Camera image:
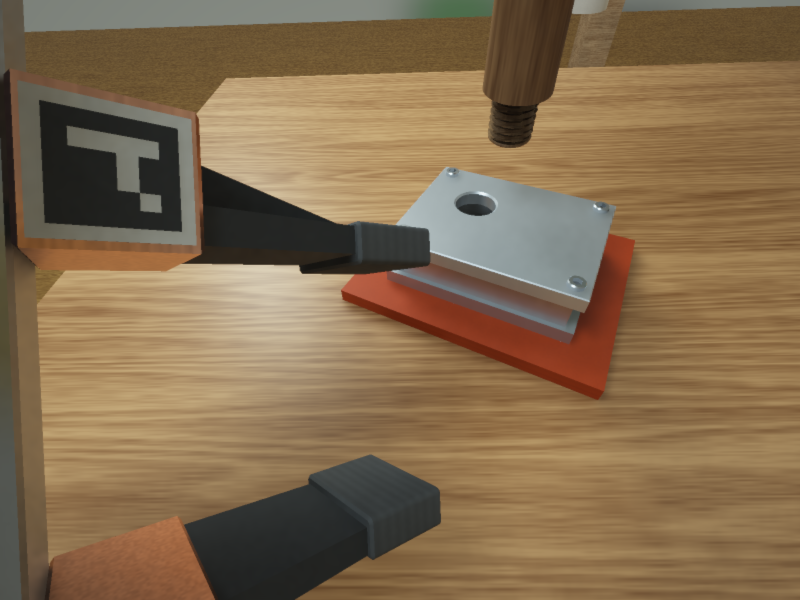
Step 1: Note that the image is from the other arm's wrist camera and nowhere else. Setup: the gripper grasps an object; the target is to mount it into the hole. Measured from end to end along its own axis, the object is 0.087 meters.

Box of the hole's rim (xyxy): [455, 192, 496, 214]
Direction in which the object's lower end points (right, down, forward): [0.06, 0.59, 0.80]
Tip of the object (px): [508, 136]
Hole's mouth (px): [475, 203]
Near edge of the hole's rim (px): [473, 214]
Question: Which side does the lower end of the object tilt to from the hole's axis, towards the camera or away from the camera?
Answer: Away
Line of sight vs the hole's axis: 57.1°
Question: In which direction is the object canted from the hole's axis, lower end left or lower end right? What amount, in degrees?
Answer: Right, 0.3°
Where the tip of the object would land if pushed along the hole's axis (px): [496, 204]
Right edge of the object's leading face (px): [529, 138]
